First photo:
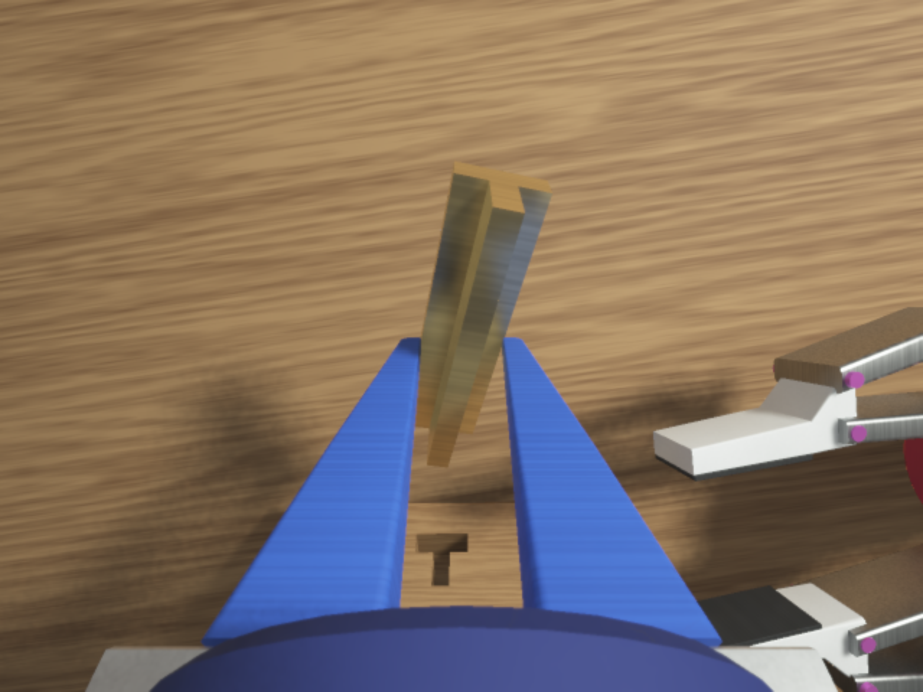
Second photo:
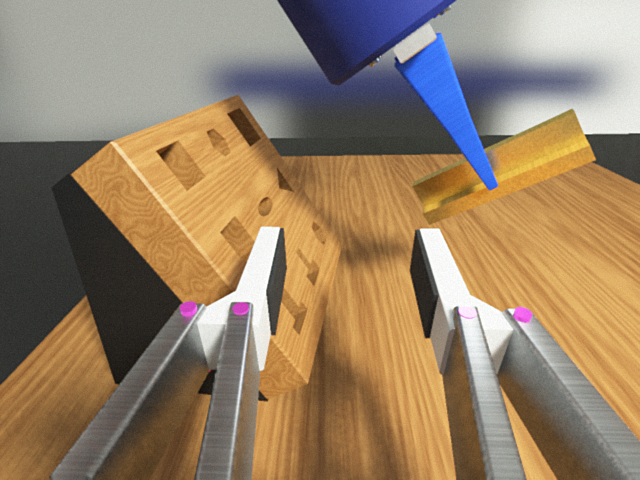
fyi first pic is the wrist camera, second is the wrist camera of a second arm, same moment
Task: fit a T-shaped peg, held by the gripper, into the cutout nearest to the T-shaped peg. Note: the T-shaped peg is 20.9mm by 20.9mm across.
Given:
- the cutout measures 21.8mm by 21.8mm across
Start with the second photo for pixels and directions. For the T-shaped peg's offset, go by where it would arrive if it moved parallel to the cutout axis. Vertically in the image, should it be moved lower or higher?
Lower

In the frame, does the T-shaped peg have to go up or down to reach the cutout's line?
It has to go down in the frame.

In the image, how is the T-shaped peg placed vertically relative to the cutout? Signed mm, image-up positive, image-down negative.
+2.3 mm

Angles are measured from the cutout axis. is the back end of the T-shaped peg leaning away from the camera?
no

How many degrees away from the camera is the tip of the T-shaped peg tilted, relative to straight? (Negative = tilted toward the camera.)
11°

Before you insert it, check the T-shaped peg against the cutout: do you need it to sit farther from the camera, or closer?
Farther

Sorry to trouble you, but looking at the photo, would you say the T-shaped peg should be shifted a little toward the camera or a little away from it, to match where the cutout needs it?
away

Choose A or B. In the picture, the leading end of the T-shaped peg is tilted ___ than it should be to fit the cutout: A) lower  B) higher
B
